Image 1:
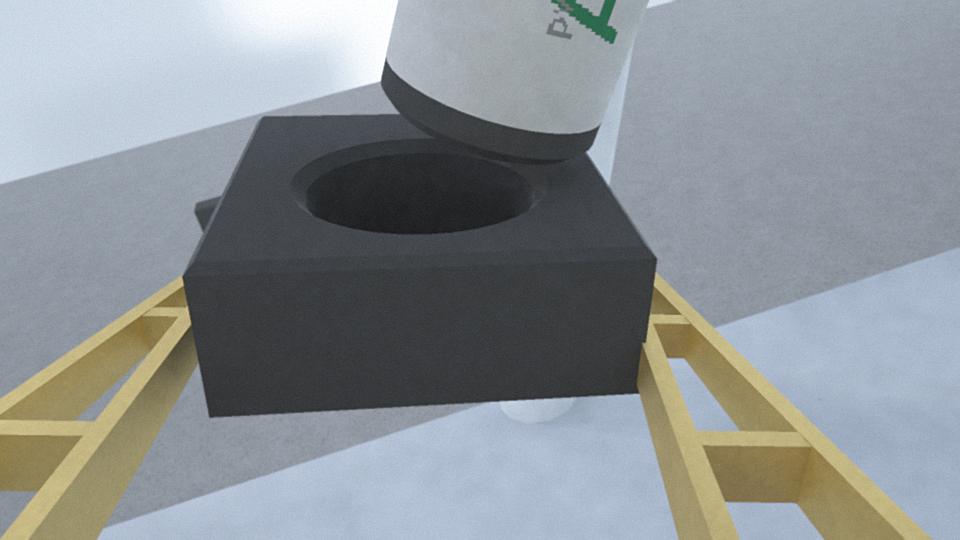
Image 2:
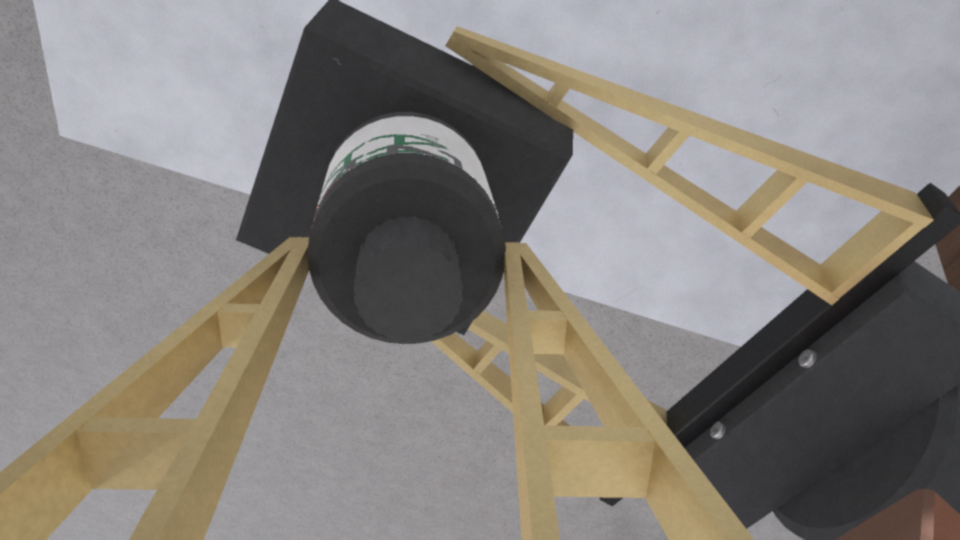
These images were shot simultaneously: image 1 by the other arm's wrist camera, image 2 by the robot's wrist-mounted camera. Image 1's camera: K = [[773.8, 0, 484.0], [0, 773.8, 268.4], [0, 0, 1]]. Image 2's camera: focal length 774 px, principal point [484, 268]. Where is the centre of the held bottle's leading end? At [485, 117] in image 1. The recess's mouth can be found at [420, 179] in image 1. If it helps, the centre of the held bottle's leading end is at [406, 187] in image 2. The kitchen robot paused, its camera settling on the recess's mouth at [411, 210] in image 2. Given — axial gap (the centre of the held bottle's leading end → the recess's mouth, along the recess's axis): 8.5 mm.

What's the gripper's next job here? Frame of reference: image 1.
Swing the held bottle's tail end 14.9° to the left and 4.7° further from the camera, pivoting on its leading end. Shift the held bottle 10 mm to the left and 4 mm nearer to the camera. Then push it straight in.
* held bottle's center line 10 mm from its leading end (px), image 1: [504, 56]
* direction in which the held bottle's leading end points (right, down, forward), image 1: [-0.27, 0.81, 0.51]
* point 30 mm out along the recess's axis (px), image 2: [385, 287]
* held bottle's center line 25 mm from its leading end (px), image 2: [407, 230]
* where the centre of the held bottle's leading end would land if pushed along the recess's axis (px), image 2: [413, 169]
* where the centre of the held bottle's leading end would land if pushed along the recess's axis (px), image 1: [484, 169]
